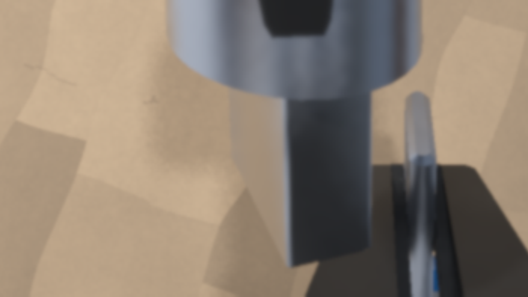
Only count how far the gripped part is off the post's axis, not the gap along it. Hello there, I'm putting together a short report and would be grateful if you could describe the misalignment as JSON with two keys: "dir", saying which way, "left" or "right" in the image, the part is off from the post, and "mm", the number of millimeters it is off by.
{"dir": "left", "mm": 14.8}
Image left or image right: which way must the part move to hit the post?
Image right
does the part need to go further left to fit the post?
no
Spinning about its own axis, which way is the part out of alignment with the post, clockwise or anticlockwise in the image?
It's out anticlockwise.
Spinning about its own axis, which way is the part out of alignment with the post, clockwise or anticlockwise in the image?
It's out anticlockwise.
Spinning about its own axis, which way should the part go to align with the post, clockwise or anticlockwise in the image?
It should go clockwise.
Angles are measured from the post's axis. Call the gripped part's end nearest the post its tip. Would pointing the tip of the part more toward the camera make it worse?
Yes
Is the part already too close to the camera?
Yes
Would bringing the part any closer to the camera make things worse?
Yes
